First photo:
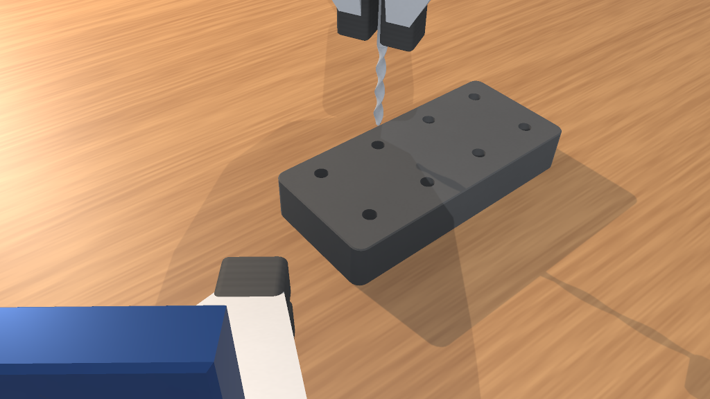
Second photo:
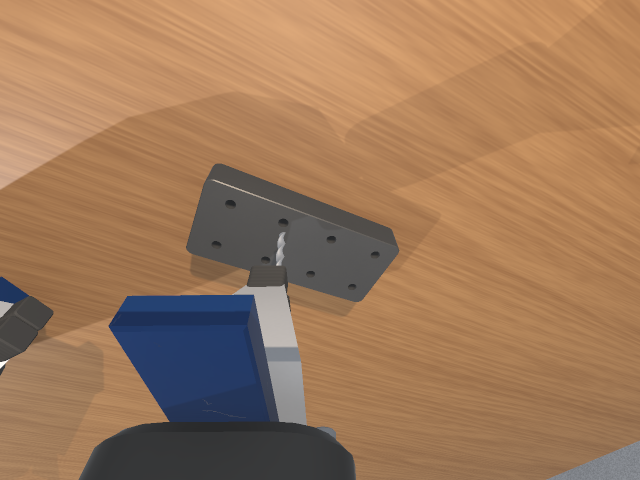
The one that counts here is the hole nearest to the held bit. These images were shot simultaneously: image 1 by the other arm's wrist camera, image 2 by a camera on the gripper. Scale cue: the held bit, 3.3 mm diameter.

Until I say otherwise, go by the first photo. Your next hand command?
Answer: It's lined up and straight, so guide it straight in.
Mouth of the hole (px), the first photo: x=378, y=144
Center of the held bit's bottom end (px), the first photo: x=377, y=122
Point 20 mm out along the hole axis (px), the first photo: x=380, y=94
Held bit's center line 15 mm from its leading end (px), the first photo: x=380, y=83
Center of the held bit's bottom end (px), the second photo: x=282, y=233
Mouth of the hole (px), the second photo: x=283, y=222
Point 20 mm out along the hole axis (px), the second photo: x=280, y=251
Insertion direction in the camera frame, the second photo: [-0.04, -0.60, 0.80]
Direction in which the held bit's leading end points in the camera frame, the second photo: [-0.04, -0.60, 0.80]
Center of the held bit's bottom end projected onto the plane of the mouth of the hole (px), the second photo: x=283, y=222
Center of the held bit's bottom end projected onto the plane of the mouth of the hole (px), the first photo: x=376, y=144
